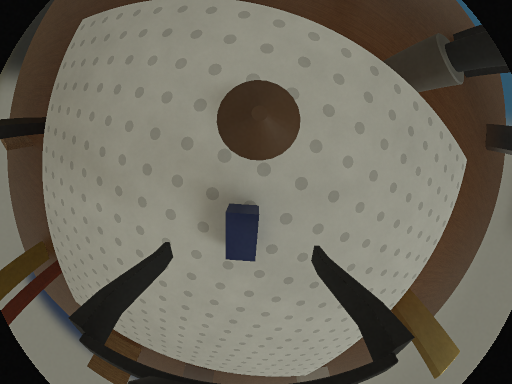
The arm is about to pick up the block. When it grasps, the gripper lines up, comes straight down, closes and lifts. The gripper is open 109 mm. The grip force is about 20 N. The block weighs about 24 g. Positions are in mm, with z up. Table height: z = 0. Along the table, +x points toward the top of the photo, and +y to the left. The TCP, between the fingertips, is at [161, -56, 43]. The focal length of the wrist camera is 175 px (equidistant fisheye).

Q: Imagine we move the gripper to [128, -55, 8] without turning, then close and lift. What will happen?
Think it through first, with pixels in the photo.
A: Open fingertips: [190, 257] and [296, 259]
Their height above the table: 8 mm
Way in: clear.
Between the pads: nothing. They close 3 mm to the side of it.
Answer: The fingers miss it, and close on air.

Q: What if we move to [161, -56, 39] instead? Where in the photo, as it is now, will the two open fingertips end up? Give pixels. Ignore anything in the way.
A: [173, 247] and [311, 250]
